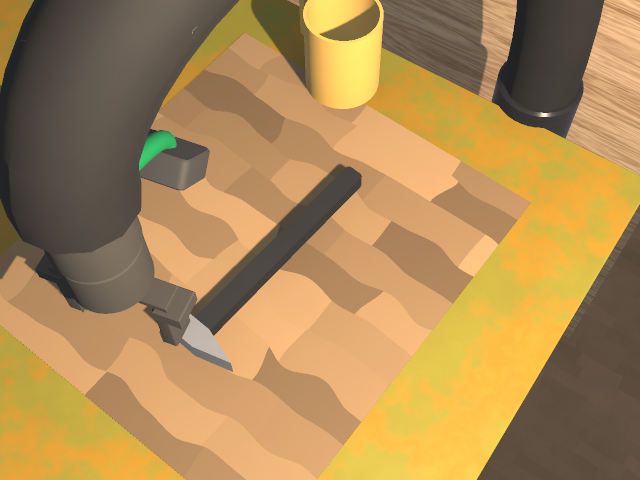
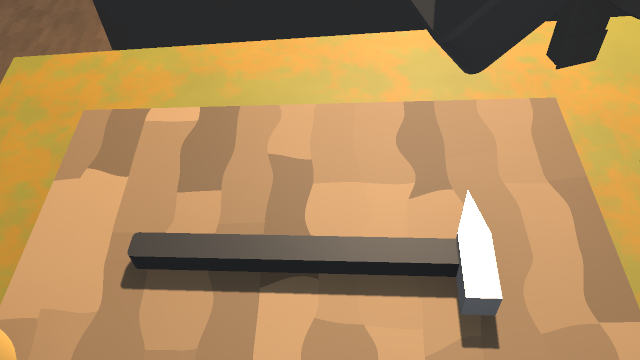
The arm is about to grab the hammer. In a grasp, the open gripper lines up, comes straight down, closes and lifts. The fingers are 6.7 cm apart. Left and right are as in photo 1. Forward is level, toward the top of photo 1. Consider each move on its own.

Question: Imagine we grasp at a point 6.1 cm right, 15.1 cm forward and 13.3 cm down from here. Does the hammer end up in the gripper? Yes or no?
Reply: No

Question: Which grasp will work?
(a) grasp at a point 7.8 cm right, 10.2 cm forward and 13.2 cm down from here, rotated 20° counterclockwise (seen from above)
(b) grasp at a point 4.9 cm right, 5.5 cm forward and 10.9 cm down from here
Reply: (a)

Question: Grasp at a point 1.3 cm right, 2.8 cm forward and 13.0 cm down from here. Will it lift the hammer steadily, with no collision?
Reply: No

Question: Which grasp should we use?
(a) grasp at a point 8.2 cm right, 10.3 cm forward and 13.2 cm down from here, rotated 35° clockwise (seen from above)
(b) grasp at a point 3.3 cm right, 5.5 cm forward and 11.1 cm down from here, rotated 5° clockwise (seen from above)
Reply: (a)

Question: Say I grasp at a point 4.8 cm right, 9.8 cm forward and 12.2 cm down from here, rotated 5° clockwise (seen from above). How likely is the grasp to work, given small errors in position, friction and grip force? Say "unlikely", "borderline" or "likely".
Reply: borderline
